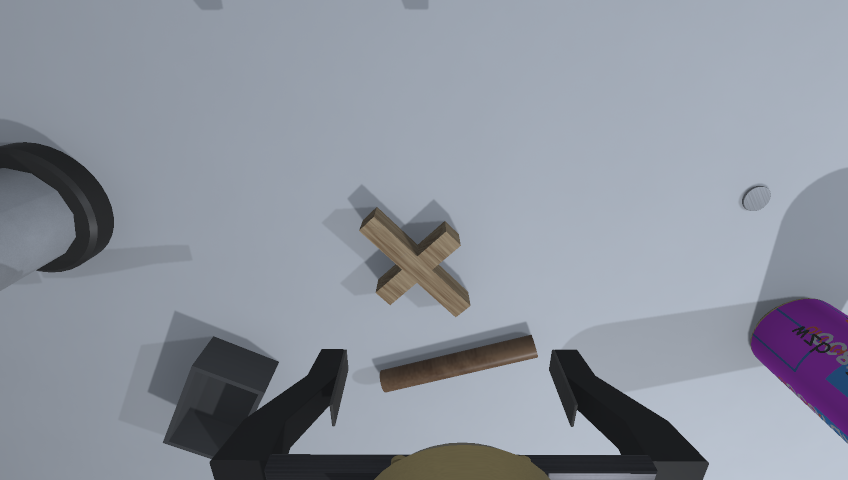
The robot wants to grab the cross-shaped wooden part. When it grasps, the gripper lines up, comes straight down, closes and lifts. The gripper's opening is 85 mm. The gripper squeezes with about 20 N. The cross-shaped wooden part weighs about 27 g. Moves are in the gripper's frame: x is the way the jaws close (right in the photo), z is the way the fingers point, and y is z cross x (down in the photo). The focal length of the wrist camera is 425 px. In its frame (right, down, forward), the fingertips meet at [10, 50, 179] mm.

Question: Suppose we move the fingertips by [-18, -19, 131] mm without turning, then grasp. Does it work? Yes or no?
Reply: No
